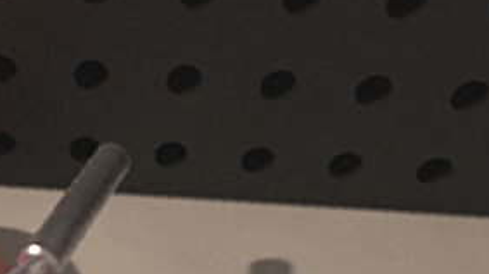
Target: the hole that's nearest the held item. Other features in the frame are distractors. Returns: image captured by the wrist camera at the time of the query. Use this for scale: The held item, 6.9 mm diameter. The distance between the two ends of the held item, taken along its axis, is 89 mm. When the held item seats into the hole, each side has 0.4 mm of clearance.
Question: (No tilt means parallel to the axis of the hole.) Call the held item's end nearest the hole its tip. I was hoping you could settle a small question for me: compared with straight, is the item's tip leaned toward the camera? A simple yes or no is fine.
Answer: No
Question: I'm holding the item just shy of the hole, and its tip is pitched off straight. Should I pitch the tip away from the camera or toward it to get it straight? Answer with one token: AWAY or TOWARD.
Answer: TOWARD
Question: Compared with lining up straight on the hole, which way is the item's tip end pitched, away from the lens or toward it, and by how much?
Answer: Away from the lens, 11.4°
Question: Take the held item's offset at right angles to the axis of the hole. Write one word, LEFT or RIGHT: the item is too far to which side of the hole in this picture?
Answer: RIGHT
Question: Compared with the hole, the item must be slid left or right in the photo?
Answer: Left
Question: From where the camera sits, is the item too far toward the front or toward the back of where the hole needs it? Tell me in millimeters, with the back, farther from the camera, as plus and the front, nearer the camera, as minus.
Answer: -4.0 mm
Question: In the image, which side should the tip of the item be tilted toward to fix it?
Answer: Left
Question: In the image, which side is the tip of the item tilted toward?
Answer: Right
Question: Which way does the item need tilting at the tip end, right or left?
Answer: Left
